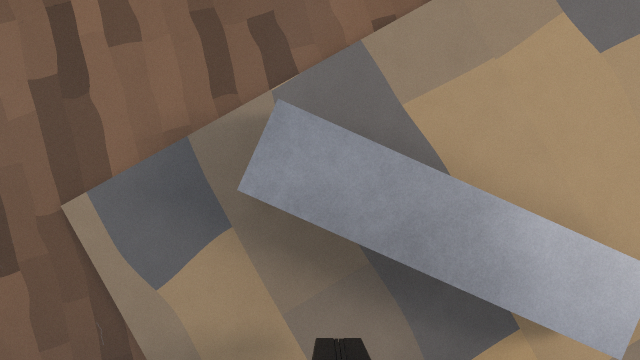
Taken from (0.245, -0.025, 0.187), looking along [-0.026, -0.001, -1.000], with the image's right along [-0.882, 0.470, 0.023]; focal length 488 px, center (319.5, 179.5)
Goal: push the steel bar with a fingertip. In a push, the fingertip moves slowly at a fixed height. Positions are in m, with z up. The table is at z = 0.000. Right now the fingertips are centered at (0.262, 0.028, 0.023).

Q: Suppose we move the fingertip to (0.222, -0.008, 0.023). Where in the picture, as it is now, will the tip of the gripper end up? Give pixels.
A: (392, 199)

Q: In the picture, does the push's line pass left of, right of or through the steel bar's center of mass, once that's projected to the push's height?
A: Left of it

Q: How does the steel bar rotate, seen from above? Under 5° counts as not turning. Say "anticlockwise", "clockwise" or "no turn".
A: clockwise
